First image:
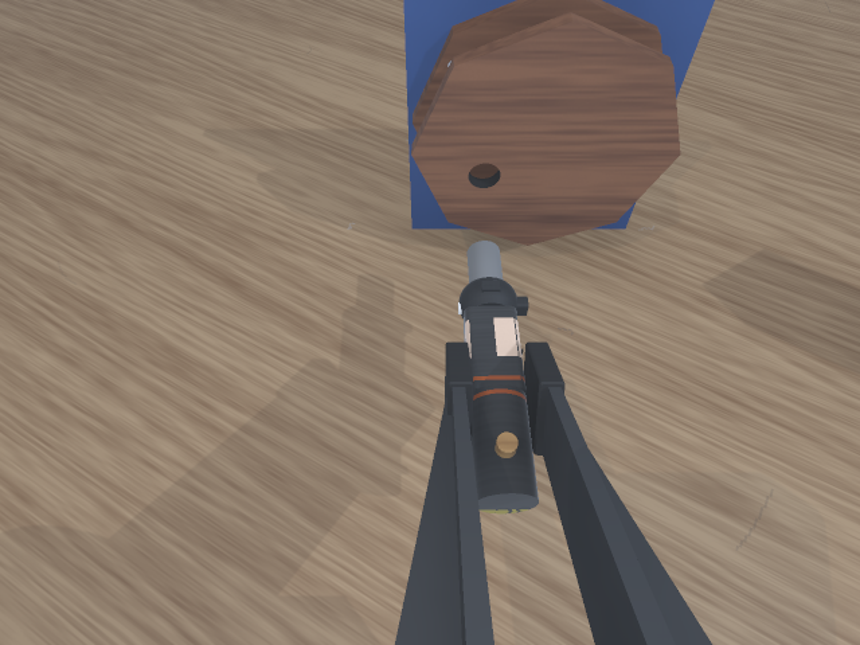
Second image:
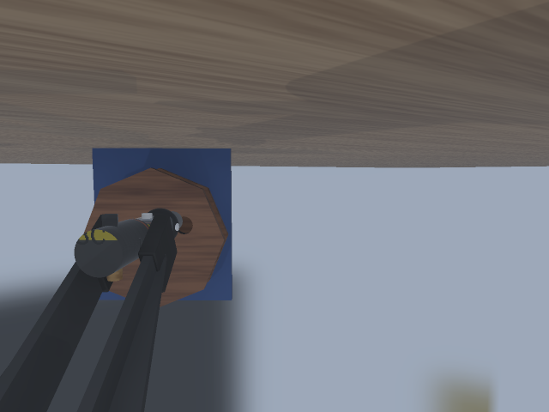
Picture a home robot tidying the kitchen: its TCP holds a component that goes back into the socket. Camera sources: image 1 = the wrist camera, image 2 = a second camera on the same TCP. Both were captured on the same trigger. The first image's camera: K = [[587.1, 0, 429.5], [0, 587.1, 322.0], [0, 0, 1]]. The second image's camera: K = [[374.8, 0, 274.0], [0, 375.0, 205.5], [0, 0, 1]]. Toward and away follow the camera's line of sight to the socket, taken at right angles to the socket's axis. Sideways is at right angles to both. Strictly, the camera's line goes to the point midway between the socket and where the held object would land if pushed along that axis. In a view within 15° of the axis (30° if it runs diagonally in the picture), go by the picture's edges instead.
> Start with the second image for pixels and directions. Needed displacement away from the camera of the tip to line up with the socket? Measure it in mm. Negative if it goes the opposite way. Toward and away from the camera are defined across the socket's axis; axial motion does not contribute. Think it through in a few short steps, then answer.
The second image: tip at (173, 220), socket at (183, 225)
The first image: tip at (483, 251), socket at (484, 176)
Let g be the gap along the axis, d the offset away from the second image's camera, and s the offset downward in the second image
s ≈ -5.1 mm
In the second image it looks 3.7 mm out along the axis: 0.28 g + 0.96 d + 0.04 s = 3.7
In the first image it looks 23.7 mm out along the axis: 0.66 g - 0.25 d - 0.71 s = 23.7
Solving: g = 28.8 mm, d = -4.3 mm
Answer: 4.3
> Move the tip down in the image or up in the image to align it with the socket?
down
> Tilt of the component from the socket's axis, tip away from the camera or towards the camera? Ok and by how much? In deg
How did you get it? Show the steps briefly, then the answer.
Tip at (173, 220)
50 mm back along its center line: (137, 236)
If it were straight, that would be at (139, 236)
The difference has a component of 1.9 px away from the camera
At about 2.39 px/mm, that's 1.9 / 2.39 = 0.8 mm
Its rear end leans asin(0.8 / 50) = 1° that way, so its tip points towards the camera
Answer: towards, 1°
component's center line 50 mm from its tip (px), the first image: (495, 386)
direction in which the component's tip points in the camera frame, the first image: [-0.02, -0.82, 0.57]
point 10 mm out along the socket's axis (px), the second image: (179, 227)
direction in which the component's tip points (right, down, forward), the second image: [0.03, -0.09, 1.00]
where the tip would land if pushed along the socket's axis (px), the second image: (185, 214)
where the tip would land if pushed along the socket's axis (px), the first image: (479, 190)
